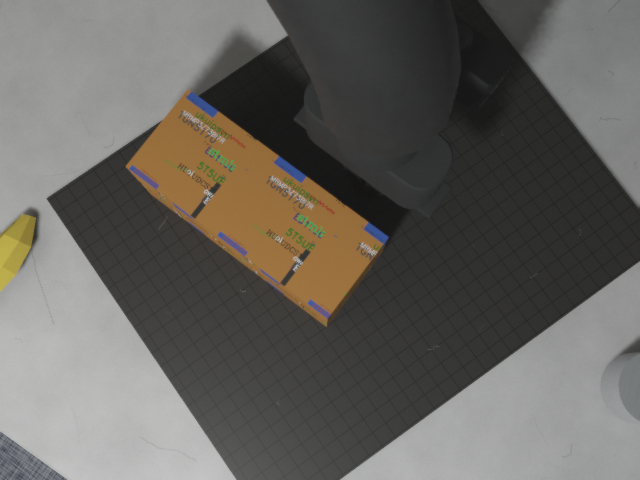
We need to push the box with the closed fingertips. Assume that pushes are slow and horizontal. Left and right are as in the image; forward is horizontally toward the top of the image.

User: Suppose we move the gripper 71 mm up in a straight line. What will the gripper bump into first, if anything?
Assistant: Nothing
